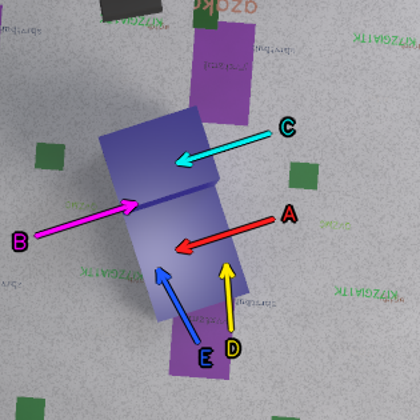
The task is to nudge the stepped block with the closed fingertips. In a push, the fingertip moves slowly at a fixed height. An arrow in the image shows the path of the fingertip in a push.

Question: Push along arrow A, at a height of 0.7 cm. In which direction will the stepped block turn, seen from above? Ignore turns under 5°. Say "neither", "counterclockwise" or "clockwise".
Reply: clockwise
